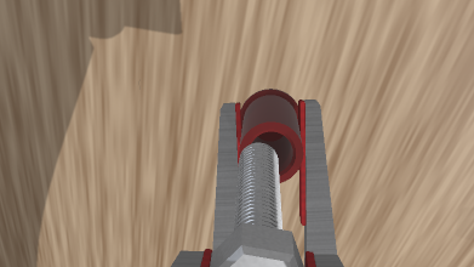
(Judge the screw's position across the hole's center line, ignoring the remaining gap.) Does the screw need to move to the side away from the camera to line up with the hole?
Yes

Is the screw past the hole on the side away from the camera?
No

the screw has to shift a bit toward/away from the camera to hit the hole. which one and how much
away, 1 mm

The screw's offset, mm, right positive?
-3 mm

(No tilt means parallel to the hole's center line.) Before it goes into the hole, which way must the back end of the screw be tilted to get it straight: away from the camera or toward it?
The back end must be tilted 7° toward the camera.
